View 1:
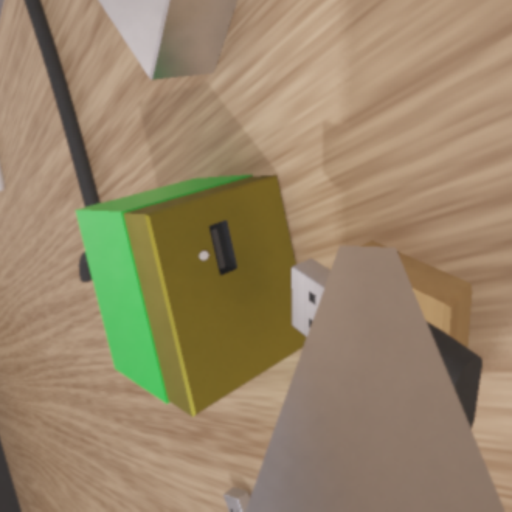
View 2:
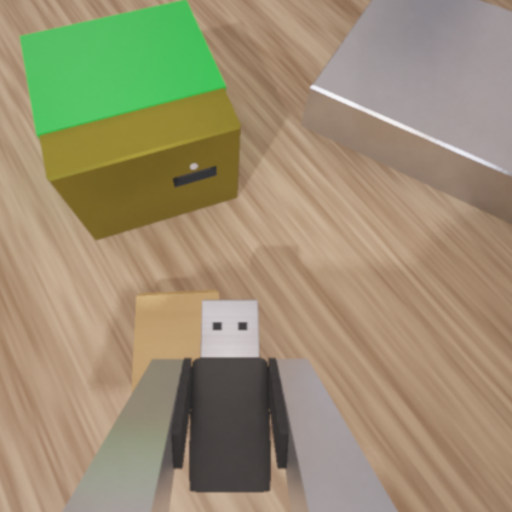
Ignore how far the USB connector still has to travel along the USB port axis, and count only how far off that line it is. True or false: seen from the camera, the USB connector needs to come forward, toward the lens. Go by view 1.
False

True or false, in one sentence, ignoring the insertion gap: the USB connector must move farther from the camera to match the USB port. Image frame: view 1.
True, it must move farther from the camera.

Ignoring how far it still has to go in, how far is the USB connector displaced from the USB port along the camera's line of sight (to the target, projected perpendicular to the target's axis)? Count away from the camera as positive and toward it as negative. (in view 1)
-4 mm

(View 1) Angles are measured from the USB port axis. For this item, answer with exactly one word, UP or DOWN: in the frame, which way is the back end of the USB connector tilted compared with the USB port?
DOWN

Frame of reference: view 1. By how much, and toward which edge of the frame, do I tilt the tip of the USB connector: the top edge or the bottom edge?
17° toward the bottom edge

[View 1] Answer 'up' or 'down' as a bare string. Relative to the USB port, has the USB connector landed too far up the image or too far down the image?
down

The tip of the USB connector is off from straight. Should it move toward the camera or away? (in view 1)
away

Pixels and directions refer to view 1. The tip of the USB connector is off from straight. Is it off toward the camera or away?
toward
